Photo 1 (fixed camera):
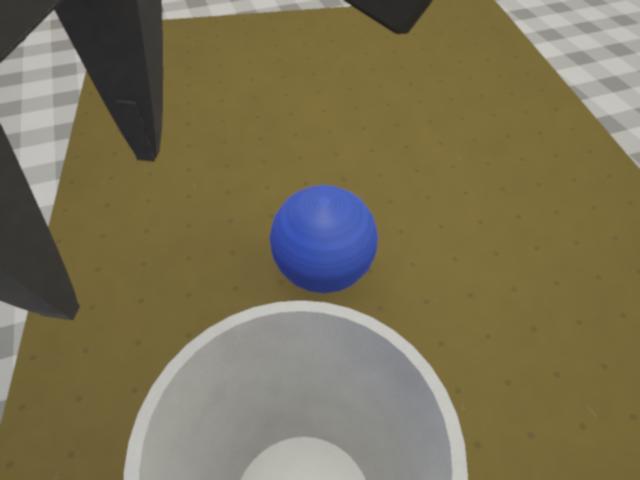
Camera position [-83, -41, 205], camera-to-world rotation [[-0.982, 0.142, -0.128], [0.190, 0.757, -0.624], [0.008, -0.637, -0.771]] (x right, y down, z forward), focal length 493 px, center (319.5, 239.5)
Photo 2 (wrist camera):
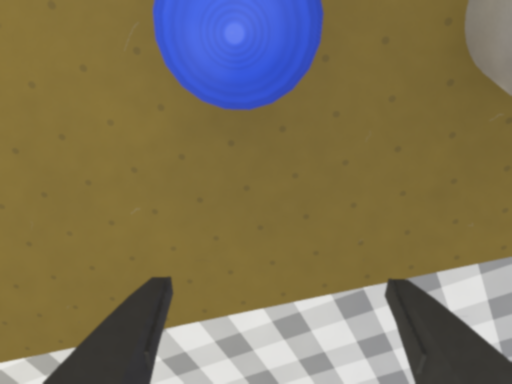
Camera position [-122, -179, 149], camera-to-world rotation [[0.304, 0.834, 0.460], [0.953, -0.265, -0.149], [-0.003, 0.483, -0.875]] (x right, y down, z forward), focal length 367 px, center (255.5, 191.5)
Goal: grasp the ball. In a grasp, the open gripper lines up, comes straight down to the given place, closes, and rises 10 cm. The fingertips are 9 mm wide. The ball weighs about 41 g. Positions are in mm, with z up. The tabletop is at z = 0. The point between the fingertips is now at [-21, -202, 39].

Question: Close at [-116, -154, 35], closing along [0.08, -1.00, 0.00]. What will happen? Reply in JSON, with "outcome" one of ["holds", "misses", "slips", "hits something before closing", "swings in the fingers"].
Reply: {"outcome": "hits something before closing"}
